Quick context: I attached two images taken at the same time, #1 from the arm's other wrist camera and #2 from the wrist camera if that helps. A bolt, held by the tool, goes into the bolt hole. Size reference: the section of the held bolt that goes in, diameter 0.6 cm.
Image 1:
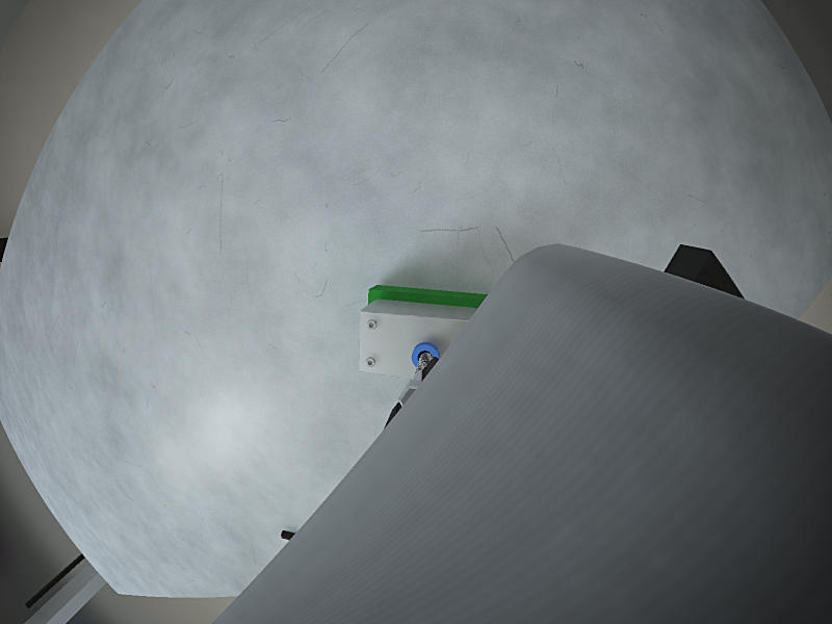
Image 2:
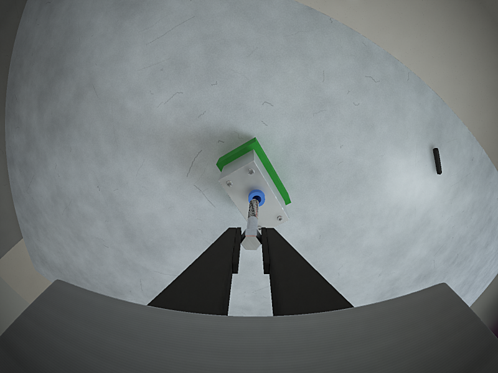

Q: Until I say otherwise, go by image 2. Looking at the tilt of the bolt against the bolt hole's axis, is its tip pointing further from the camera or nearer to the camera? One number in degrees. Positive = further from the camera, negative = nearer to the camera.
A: 0
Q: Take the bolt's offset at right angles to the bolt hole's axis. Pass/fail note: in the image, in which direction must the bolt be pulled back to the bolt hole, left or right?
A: Right
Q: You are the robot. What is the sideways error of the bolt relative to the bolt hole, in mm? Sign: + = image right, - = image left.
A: -1.7 mm
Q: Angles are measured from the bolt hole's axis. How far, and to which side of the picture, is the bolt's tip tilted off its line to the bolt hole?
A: 3° to the right
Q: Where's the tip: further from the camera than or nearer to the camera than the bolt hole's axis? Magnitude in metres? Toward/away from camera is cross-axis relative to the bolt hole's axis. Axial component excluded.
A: Nearer, 0.0005 m
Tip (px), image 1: (427, 359)
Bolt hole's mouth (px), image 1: (424, 357)
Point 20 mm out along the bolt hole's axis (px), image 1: (419, 375)
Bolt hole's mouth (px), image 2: (256, 199)
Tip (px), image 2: (254, 202)
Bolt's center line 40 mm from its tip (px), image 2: (251, 241)
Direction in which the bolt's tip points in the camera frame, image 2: [0.06, -0.37, 0.93]
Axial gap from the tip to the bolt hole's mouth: 0.0055 m
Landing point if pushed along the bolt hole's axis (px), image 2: (254, 199)
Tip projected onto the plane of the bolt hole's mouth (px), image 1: (428, 355)
